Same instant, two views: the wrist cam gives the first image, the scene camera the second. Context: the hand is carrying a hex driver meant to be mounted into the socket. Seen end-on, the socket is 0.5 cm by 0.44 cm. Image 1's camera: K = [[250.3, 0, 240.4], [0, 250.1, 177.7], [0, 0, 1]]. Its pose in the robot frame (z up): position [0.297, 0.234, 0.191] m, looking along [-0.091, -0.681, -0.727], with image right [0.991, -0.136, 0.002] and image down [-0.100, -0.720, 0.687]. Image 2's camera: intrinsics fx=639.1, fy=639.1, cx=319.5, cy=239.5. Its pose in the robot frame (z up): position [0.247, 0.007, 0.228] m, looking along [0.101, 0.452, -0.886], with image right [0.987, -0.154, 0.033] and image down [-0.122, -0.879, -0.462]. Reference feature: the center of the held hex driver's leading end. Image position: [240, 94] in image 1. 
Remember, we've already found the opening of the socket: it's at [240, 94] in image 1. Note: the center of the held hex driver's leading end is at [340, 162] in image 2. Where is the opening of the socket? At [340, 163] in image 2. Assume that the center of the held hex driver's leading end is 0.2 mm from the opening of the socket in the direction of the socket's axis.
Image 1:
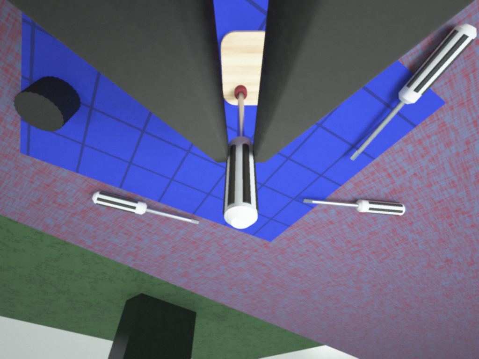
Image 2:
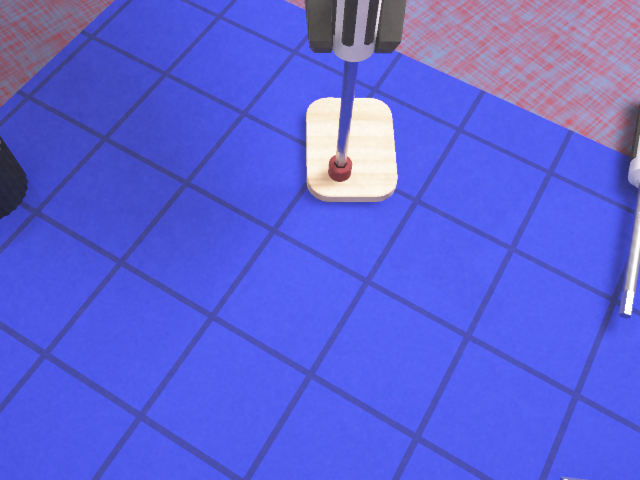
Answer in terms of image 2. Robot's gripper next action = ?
It's lined up and straight, so guide it straight in.
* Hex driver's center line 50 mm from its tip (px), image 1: [240, 131]
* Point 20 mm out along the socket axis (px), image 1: [240, 107]
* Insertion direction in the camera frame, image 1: [0.00, -0.69, 0.73]
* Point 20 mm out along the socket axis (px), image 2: [343, 133]
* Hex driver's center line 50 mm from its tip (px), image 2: [349, 78]
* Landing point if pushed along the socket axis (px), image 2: [340, 163]
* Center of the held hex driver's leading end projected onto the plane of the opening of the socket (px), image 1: [240, 94]
